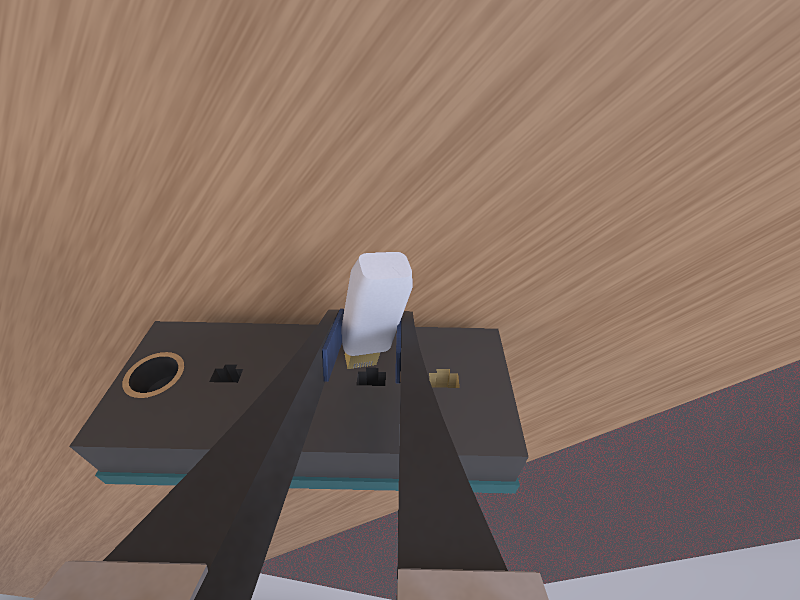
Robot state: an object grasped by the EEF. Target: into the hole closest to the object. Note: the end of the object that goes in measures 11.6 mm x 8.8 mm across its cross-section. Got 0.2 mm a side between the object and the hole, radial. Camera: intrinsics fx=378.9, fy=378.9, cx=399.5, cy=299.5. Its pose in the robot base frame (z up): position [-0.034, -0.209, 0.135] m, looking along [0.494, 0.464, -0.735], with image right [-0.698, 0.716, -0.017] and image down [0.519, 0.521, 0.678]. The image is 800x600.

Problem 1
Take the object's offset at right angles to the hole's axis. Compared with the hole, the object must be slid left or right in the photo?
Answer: Right

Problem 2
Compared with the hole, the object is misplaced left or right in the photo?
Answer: Left

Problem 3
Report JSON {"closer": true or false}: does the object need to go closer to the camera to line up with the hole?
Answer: {"closer": true}

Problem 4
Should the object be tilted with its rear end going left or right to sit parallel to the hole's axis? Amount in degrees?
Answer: 10.2 deg left

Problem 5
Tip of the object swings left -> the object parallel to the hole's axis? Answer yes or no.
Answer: No

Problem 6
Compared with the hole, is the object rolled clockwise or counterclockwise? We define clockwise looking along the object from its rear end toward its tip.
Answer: Counterclockwise

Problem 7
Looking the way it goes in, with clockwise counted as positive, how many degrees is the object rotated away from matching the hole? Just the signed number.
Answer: -18.0

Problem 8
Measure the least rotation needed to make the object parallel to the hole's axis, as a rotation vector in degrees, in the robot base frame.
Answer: [5, -6, 12]

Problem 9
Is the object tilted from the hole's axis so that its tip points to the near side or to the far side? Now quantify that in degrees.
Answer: 9.7 deg to the far side

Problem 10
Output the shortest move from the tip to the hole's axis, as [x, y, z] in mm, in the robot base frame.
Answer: [-2.9, 3.0, 1.4]

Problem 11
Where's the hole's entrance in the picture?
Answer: (371, 378)

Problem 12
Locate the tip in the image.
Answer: (360, 360)

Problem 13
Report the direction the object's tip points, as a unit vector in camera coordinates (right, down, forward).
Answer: [-0.21, 0.62, 0.76]

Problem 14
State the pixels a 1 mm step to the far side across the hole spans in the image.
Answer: 2.0

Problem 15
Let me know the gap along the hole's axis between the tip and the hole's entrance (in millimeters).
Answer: 10.4

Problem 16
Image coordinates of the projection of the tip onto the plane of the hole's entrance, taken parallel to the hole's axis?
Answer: (361, 375)
